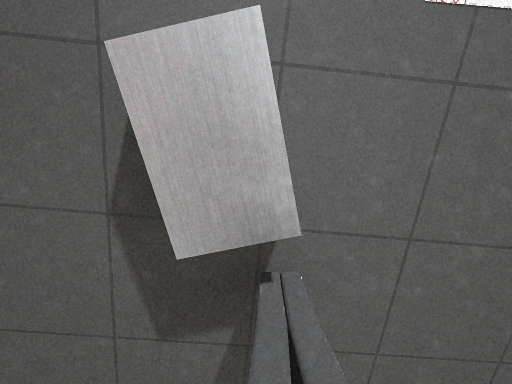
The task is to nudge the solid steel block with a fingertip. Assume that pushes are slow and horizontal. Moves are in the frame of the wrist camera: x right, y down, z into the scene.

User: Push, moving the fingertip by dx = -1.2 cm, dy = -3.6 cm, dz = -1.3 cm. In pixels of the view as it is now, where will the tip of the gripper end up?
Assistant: (247, 200)

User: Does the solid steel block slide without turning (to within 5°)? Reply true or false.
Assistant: true

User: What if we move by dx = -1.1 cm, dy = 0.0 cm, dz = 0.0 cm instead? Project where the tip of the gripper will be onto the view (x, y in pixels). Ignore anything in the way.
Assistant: (251, 295)
